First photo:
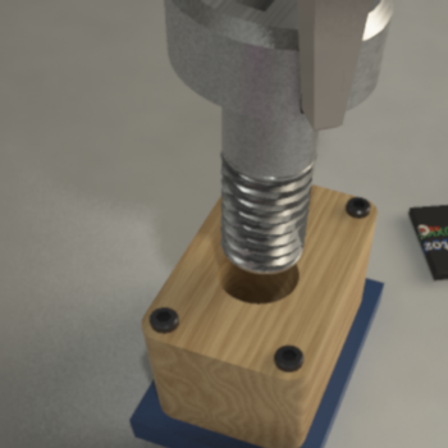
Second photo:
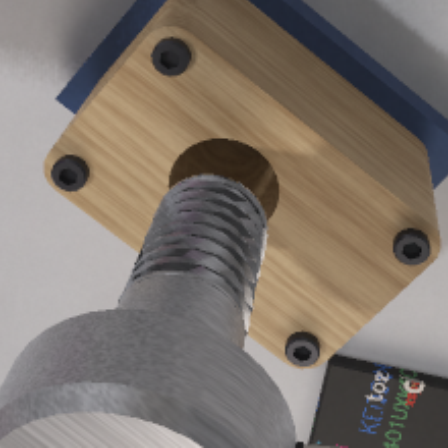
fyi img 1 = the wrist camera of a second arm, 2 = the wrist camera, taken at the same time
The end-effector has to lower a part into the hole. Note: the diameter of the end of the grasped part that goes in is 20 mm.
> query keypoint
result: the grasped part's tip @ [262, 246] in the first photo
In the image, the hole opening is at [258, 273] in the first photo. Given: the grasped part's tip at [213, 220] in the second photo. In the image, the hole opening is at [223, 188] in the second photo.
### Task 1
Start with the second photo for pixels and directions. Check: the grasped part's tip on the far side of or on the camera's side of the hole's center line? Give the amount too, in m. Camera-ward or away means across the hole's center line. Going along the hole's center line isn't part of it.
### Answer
far side, 0.001 m
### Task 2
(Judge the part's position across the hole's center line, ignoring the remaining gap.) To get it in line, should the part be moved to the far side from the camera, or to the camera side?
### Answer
To the camera side, 1 mm.
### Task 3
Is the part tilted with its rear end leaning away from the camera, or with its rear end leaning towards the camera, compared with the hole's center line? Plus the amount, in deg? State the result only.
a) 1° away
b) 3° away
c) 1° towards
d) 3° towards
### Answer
b
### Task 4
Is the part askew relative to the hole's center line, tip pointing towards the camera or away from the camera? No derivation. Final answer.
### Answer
towards
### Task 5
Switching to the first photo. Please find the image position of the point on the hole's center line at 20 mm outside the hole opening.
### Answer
[258, 206]
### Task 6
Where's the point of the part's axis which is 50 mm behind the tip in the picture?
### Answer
[278, 17]
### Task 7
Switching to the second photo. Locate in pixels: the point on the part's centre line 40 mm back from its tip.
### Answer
[154, 407]
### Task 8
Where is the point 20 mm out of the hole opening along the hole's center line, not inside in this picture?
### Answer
[204, 255]
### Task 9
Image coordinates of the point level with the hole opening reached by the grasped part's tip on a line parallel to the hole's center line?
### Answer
[221, 193]
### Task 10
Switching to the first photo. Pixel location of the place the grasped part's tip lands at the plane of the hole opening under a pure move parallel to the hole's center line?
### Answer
[262, 274]
